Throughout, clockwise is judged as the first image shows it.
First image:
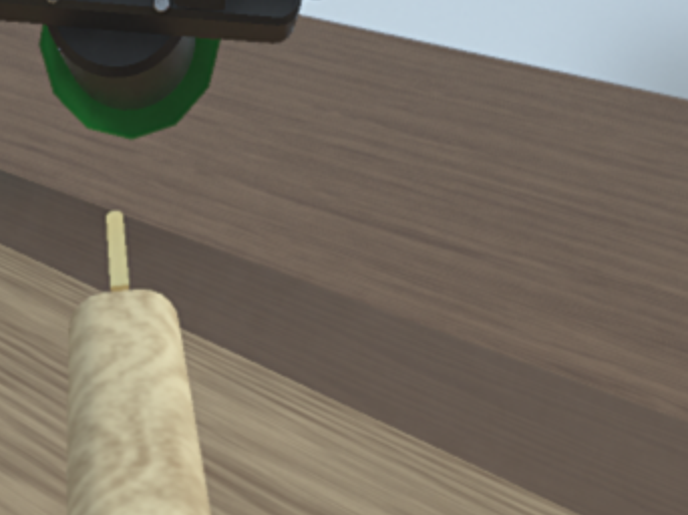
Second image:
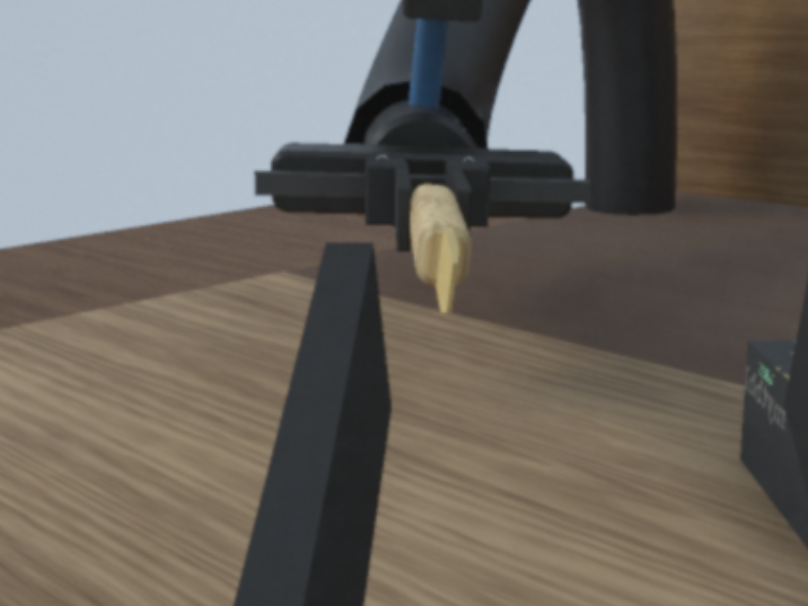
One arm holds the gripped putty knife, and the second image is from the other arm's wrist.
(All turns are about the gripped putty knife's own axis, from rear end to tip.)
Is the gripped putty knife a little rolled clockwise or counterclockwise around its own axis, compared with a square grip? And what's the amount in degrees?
Counterclockwise, 6°

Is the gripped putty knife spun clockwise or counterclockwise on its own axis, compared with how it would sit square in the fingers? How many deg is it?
Counterclockwise, 6°

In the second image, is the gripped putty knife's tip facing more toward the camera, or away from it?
Toward
